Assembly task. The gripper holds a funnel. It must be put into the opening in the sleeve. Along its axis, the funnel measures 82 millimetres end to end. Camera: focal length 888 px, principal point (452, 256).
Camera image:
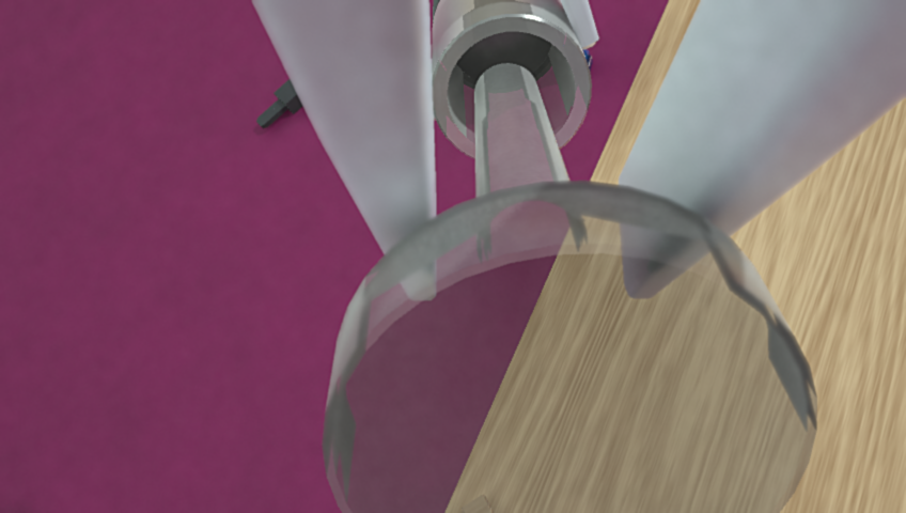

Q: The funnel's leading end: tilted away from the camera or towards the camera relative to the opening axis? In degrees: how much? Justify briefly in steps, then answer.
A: If it were straight, the funnel would be seen about 21° from end-on
It's seen about 21° from end-on
Its tail end leans 21 - 21 = 0°
=> 0 degrees
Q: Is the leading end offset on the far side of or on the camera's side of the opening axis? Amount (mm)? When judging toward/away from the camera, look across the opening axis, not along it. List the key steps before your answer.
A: Leading end at (506, 93), opening at (511, 94)
Gap along the axis ≈ 3.9 mm
Pushed straight in, it lands at (504, 85)
Its miss has a component of 10.4 px towards the camera
Scale that way ≈ 5.7 px/mm
Offset = 10.4 / 5.7 = 1.8 mm
=> 1.8 mm to the camera's side
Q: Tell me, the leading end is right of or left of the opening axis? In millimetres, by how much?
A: 0.8 mm left
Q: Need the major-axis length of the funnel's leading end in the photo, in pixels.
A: 64
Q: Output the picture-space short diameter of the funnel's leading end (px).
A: 59
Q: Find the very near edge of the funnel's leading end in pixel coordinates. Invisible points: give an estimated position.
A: (500, 63)
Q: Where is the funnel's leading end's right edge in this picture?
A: (537, 87)
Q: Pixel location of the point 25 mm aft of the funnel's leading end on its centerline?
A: (517, 160)
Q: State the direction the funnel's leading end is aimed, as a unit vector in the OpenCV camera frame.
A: [-0.01, -0.52, 0.85]
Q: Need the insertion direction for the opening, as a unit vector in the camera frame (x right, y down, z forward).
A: [-0.01, -0.52, 0.85]
